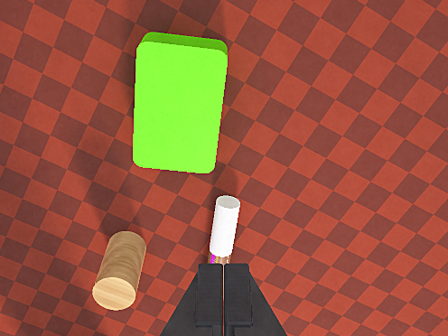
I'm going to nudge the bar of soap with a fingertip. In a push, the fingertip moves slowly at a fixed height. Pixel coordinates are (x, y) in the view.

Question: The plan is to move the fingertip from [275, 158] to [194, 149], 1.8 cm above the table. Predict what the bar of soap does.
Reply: It slides, and turns clockwise by about 20° (seen from above).
